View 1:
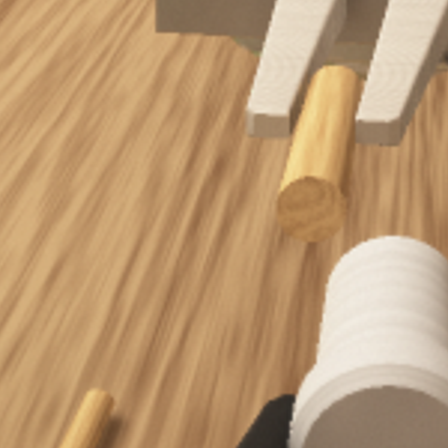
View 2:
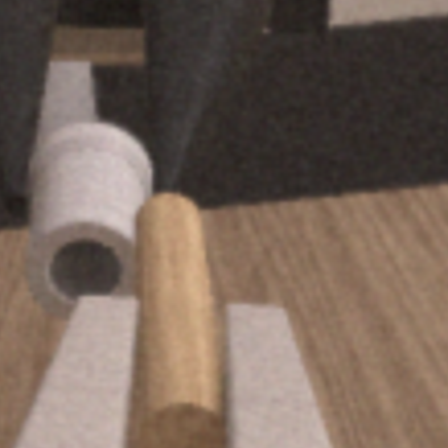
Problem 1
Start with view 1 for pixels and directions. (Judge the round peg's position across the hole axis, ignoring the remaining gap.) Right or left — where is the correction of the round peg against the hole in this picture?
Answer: Right
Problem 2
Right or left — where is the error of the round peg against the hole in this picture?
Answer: Left
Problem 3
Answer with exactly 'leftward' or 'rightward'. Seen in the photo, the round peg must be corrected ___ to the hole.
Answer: rightward
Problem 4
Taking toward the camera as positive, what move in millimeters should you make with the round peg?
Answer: -8.8 mm
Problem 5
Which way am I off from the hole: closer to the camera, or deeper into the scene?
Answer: Closer to the camera.
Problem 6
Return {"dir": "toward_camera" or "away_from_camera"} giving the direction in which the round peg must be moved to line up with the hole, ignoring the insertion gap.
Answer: {"dir": "away_from_camera"}
